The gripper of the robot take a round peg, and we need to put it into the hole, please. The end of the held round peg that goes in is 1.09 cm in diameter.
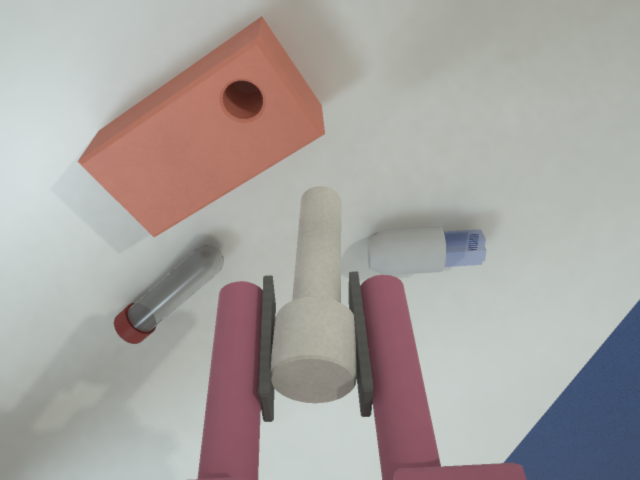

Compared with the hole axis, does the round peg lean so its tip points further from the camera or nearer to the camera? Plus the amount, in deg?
10° nearer

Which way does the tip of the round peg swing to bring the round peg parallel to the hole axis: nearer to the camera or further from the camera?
further

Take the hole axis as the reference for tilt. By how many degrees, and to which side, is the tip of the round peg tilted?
3° to the right

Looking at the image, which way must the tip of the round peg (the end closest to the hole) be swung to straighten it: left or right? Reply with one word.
left

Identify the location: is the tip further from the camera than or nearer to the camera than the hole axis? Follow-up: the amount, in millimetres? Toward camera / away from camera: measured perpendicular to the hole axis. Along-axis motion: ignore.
18.7 mm further

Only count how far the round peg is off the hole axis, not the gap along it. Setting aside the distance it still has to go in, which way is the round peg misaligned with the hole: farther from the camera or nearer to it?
Farther
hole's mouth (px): (242, 101)
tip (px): (321, 202)
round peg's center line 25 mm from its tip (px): (317, 270)
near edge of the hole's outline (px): (242, 81)
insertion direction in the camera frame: [-0.04, -0.57, 0.82]
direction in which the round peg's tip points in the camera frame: [0.03, -0.70, 0.72]
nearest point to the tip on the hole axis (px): (236, 133)
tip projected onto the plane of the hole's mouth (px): (318, 165)
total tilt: 10°
